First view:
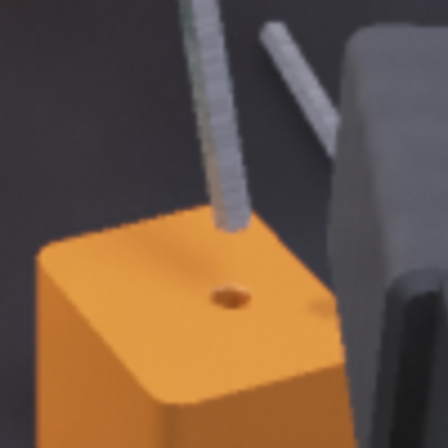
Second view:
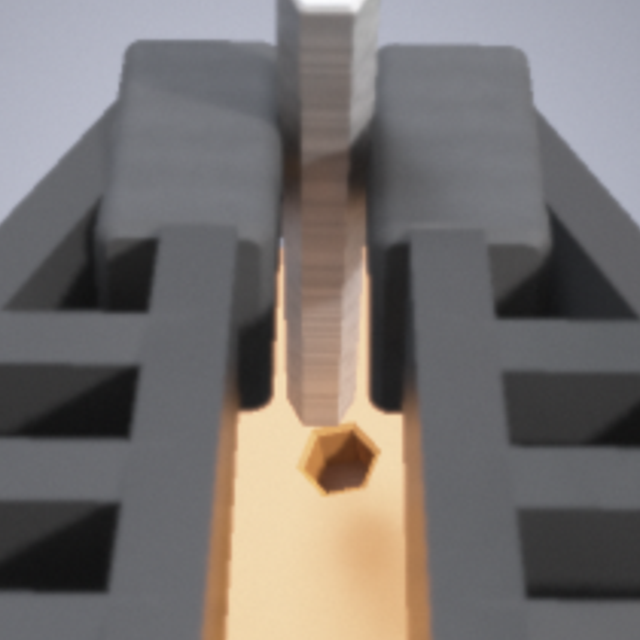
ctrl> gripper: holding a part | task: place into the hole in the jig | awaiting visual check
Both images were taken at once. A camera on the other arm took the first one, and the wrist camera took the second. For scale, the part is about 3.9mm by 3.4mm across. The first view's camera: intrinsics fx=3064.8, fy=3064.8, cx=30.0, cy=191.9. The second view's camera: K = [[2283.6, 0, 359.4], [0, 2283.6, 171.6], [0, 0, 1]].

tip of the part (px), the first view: [233, 226]
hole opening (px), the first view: [231, 296]
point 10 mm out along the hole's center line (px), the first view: [234, 214]
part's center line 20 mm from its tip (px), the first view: [205, 47]
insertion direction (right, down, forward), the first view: [0.00, 0.85, 0.52]
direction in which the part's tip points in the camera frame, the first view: [0.17, 0.89, 0.42]
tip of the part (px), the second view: [320, 399]
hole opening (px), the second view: [338, 458]
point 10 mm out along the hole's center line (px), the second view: [316, 385]
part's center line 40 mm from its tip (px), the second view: [326, 101]
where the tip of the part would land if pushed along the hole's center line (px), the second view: [339, 461]
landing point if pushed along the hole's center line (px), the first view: [230, 295]

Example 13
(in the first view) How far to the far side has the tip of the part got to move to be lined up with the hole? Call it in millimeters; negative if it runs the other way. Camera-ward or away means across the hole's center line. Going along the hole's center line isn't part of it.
-0.2

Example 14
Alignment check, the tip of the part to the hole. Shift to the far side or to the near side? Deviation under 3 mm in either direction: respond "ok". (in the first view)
ok

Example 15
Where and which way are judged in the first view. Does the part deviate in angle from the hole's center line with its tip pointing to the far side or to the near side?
near side

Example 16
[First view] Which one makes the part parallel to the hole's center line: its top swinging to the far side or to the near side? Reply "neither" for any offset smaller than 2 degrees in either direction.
near side

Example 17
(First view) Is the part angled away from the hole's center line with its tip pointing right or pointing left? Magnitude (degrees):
right, 10 degrees

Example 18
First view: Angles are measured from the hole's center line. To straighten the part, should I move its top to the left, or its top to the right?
Top to the right

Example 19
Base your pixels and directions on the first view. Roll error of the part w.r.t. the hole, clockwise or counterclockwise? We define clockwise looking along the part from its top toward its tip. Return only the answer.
clockwise

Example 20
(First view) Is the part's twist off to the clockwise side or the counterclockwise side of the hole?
clockwise
